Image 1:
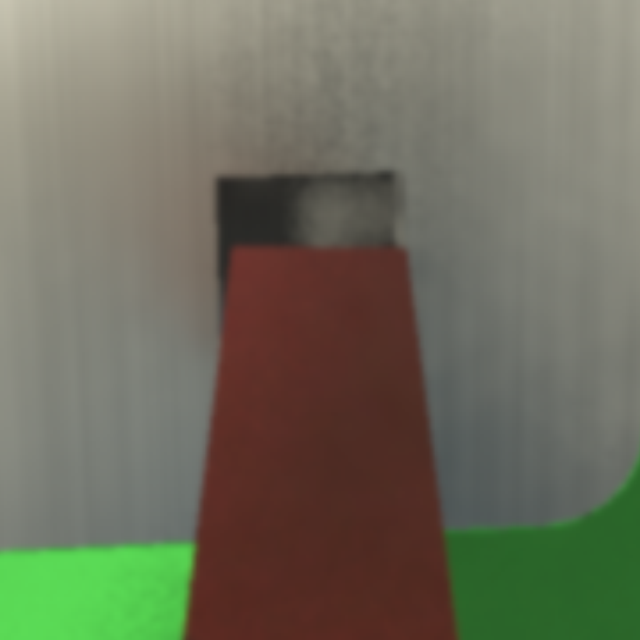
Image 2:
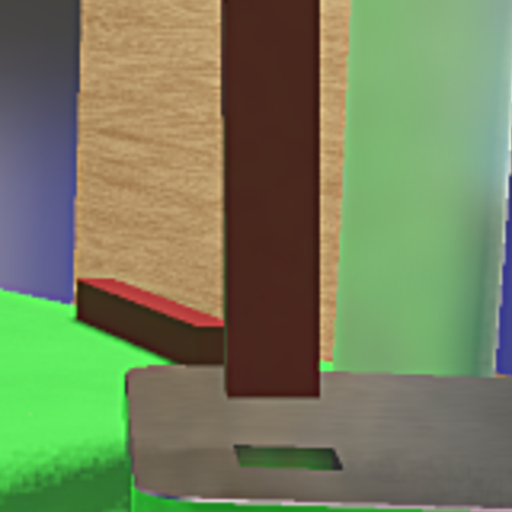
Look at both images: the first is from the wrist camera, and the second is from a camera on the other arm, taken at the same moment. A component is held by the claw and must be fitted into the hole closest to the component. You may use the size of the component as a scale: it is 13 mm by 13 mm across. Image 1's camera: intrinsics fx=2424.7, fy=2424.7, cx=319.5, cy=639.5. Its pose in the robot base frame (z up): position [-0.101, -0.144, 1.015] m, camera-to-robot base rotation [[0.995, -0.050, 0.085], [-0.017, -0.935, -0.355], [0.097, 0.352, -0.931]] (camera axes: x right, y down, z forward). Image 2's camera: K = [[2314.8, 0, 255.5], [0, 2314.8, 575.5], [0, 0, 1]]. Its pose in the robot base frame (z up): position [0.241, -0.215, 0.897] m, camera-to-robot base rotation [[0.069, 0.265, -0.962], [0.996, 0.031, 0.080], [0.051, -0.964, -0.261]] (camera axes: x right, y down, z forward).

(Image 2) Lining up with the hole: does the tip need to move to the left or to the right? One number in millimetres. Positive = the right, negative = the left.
3
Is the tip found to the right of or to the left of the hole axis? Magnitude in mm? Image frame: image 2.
3 mm left
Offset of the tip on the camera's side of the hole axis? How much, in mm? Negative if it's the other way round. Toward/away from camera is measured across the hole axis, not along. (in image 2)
0
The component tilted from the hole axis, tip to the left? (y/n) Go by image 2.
No
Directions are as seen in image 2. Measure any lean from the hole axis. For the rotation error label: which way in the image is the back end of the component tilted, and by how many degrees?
Left, 3.4°
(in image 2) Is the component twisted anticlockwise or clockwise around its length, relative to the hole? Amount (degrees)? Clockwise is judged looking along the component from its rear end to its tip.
0.8 degrees clockwise
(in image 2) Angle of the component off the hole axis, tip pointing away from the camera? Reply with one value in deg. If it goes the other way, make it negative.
-5.3
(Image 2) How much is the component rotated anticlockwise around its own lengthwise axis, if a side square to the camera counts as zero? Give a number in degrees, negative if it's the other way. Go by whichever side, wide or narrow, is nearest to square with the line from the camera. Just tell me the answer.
3.6
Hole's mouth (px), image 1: [311, 268]
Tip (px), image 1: [319, 330]
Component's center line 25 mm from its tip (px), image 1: [319, 438]
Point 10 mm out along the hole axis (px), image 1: [323, 295]
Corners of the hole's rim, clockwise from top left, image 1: [214, 176], [404, 170], [405, 356], [220, 363]
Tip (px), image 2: [271, 393]
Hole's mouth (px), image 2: [287, 457]
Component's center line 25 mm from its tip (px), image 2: [270, 217]
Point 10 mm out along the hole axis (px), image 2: [291, 389]
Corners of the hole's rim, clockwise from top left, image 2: [233, 444], [333, 448], [344, 470], [239, 467]
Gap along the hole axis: 9 mm
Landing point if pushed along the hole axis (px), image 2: [267, 456]
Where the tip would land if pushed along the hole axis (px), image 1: [308, 304]
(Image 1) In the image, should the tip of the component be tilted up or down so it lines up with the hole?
down
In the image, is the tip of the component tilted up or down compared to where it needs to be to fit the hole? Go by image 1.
up
